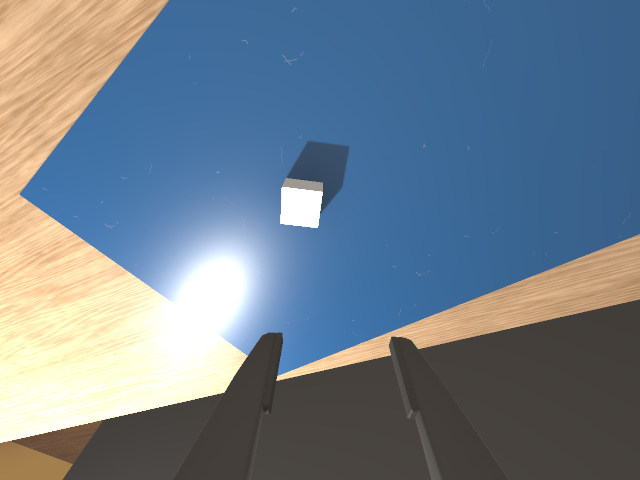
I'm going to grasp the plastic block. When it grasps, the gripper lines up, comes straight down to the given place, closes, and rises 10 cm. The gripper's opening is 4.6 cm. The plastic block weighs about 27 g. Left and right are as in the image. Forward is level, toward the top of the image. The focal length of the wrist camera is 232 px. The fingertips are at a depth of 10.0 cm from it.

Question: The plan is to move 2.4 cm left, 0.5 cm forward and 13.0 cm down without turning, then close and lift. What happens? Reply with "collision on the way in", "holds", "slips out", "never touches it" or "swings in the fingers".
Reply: holds

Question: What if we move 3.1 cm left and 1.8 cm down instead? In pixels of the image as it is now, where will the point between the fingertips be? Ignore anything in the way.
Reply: [271, 306]

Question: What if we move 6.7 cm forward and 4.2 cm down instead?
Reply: [337, 156]
